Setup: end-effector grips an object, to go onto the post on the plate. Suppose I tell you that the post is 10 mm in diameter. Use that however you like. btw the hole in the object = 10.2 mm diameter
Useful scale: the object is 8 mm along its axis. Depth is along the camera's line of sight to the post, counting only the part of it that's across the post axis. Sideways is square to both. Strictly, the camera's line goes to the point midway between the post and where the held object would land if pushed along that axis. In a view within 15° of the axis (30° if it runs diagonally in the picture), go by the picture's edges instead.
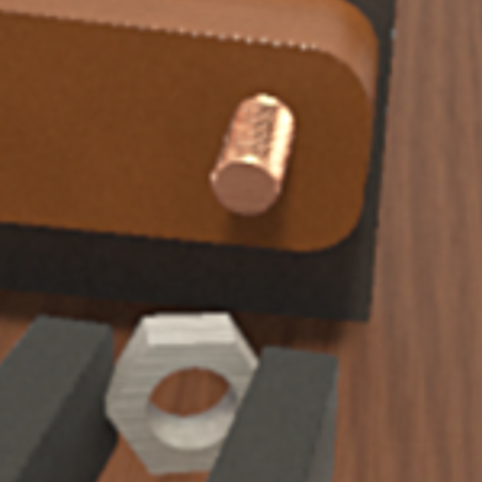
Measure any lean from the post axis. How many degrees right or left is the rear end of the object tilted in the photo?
11° right.
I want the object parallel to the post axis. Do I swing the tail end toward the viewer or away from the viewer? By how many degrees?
away, 15°
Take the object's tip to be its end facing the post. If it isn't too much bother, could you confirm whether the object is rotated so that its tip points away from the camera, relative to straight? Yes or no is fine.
Yes
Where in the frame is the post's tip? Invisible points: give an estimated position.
(245, 186)
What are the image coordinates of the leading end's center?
(186, 378)
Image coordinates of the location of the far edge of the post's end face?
(236, 213)
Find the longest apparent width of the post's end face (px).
66 px
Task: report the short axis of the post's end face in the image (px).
56 px
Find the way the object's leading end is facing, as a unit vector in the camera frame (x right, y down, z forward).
[-0.33, -0.37, 0.87]
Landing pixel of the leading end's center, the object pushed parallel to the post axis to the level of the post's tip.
(245, 187)
